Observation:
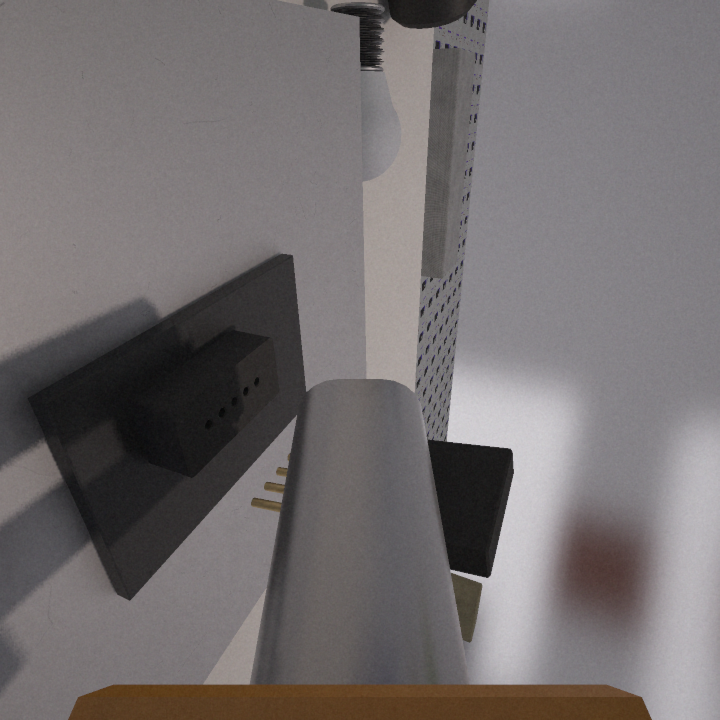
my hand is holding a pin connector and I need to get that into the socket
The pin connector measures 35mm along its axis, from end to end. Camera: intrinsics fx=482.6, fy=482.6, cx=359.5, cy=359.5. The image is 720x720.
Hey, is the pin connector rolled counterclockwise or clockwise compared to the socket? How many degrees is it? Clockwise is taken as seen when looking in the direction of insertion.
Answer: counterclockwise, 1°
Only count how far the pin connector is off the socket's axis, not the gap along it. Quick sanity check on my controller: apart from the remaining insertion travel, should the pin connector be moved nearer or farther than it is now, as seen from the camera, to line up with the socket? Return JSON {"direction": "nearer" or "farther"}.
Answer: {"direction": "farther"}
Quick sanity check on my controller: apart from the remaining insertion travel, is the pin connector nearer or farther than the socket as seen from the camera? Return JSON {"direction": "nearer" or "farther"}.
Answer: {"direction": "nearer"}
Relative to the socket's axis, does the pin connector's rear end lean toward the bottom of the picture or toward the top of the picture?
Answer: up
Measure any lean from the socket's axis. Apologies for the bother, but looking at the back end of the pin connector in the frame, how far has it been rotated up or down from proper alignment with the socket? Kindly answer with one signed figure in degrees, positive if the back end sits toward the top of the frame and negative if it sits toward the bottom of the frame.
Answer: +7°
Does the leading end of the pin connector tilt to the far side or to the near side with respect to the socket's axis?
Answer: far side
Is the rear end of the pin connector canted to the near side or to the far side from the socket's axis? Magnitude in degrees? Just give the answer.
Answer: near side, 7°
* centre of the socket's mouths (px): [235, 401]
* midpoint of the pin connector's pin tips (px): [278, 471]
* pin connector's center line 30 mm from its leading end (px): [462, 500]
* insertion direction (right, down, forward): [-0.91, -0.19, 0.36]
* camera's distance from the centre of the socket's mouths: 8.9 cm
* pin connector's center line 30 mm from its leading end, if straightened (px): [462, 529]
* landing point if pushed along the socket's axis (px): [214, 450]
